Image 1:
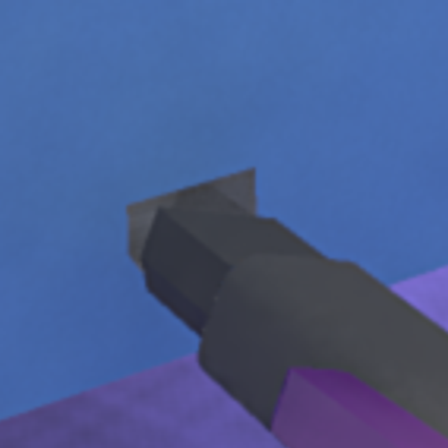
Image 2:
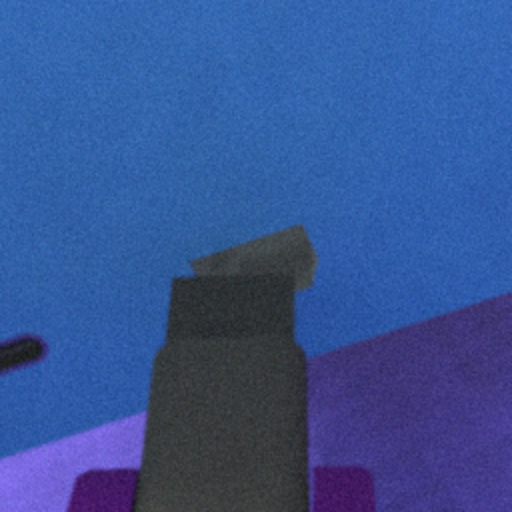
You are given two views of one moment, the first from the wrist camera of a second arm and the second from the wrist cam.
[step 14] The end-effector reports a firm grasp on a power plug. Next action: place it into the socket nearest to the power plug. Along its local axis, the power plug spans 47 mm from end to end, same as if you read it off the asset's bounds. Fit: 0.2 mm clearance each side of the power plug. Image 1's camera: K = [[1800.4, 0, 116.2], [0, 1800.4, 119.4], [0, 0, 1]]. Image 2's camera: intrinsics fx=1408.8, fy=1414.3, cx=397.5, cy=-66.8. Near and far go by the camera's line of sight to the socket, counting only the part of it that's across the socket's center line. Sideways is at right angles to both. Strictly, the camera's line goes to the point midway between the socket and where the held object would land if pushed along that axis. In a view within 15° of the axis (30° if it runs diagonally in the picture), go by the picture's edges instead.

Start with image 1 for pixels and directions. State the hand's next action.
Tilt the power plug's tail end 2° up in the image and 3° closer to the camera, pivoting on its leading end. Twist it 21° counterclockwise, as seen from its tail end. Move the power plug 1.3 mm up in the image and 2.0 mm farther from the camera. Then guide it straight in.
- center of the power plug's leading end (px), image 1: (201, 251)
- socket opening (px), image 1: (193, 226)
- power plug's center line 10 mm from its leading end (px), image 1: (270, 308)
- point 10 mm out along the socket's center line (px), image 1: (259, 273)
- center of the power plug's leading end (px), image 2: (234, 302)
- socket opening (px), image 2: (259, 271)
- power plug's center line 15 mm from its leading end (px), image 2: (229, 405)
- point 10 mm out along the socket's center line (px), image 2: (254, 329)
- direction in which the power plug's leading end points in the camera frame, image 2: [-0.07, -0.42, 0.90]
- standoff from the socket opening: 4.9 mm
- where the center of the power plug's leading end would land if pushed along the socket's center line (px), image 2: (237, 274)
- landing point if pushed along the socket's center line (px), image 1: (170, 229)
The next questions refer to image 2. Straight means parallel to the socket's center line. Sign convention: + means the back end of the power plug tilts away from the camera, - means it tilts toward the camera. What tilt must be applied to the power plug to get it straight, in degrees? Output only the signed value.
-3
